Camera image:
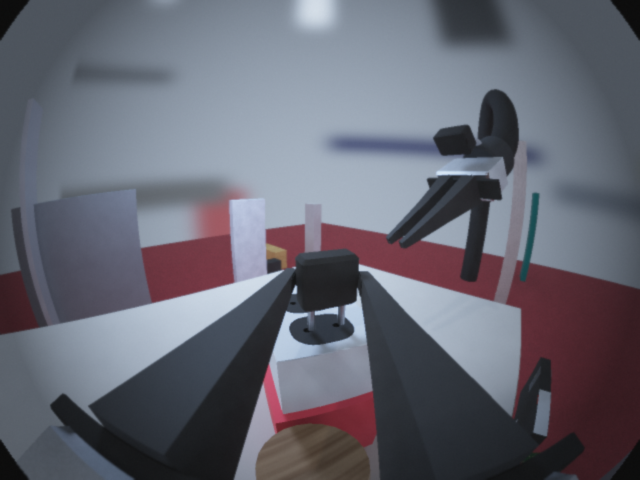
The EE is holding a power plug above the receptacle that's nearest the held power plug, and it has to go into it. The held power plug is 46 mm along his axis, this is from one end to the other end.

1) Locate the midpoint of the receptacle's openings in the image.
[321, 327]

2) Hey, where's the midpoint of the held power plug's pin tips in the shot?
[326, 326]

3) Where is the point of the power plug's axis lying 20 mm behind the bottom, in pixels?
[326, 297]

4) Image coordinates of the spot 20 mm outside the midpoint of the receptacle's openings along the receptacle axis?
[322, 299]

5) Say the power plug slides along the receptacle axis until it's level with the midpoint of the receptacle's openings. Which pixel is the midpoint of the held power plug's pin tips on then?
[326, 329]

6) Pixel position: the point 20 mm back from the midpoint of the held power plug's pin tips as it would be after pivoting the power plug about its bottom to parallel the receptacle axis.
[327, 297]

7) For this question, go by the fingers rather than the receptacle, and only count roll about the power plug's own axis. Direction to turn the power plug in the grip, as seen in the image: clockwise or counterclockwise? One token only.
clockwise

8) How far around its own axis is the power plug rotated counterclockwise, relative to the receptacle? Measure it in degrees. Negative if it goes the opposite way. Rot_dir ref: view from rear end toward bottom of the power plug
+1

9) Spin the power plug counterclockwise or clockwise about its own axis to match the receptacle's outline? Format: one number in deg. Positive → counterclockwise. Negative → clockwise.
-1

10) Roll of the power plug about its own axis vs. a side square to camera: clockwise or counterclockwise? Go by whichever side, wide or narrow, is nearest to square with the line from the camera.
counterclockwise

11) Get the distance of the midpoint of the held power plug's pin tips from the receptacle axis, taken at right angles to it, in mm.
3.3
